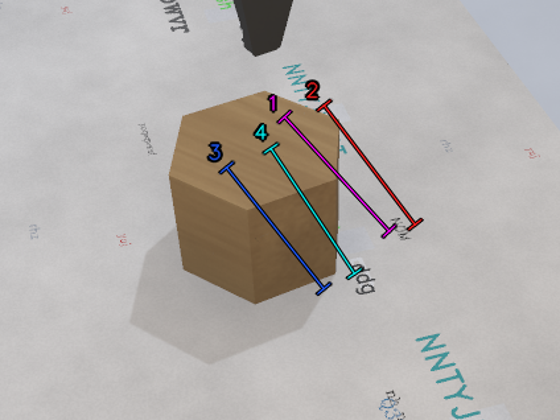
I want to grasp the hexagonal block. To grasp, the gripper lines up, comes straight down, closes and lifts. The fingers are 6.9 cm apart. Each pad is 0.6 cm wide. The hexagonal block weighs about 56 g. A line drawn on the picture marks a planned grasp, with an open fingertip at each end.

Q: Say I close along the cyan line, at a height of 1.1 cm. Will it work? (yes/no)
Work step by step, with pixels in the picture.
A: Open fingertips: (270, 148) and (354, 273)
Way in: clear.
The fingers overlap it by 3.0 cm from their tips.
Width at the pads: 5.0 cm
Once gripped, the pads press on it about 10° from head-on.
Weight: about 56 g
Center of mass: (259, 195), 1.7 cm horizontally from the middle of where it's gripped
The pads can hold that.
Answer: yes
